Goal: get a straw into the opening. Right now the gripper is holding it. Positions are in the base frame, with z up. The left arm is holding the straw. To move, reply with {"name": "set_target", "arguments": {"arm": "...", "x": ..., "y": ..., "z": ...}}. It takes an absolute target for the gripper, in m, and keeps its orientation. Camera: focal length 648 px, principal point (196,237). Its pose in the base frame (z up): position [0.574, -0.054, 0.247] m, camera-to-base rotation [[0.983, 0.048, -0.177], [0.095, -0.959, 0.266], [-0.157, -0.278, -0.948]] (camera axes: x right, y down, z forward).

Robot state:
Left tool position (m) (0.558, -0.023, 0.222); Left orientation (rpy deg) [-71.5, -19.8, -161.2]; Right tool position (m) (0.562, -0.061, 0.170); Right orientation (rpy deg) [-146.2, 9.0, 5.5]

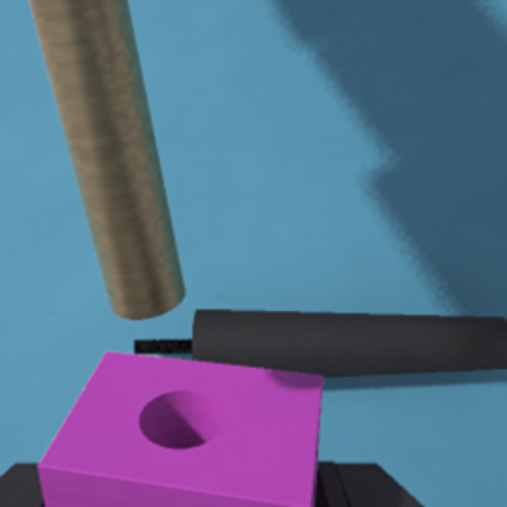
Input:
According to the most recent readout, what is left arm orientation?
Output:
[-71.5, -19.8, -161.2]

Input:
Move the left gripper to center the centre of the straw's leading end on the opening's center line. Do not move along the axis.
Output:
{"name": "set_target", "arguments": {"arm": "left", "x": 0.560, "y": -0.022, "z": 0.221}}
